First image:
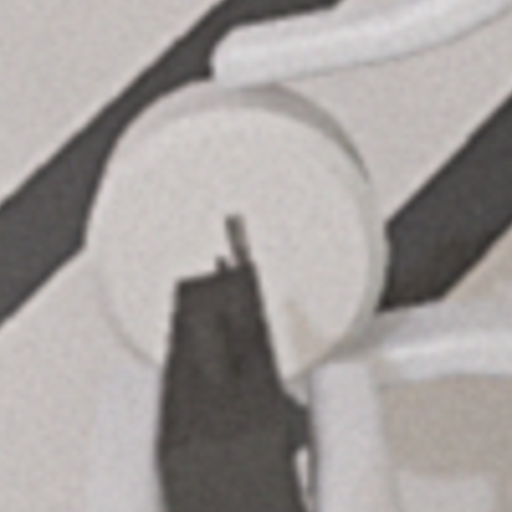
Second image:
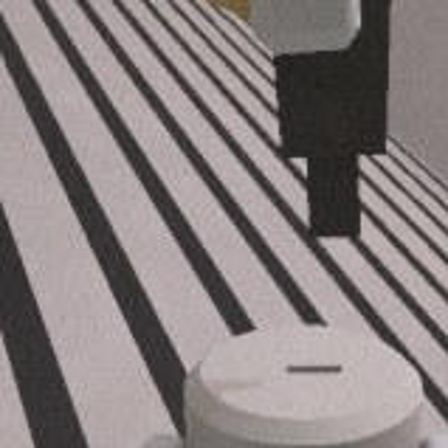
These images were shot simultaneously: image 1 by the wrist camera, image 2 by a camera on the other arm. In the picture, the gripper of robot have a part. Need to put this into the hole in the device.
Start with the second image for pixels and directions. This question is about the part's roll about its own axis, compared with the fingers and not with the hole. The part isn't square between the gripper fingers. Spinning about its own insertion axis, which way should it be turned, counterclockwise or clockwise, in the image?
clockwise
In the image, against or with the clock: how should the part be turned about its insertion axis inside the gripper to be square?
with the clock
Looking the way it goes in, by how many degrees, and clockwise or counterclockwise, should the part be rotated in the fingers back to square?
It should be rotated 12° clockwise back to square.
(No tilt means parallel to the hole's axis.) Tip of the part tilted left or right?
Right
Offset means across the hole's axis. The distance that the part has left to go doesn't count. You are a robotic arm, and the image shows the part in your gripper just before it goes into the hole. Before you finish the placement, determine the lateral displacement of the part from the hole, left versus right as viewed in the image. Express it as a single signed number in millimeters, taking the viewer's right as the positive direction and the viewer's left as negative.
+2.4 mm
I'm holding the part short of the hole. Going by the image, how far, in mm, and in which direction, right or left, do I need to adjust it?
2.4 mm, left
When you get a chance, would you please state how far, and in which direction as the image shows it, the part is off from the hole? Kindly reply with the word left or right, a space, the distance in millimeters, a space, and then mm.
right 2.4 mm
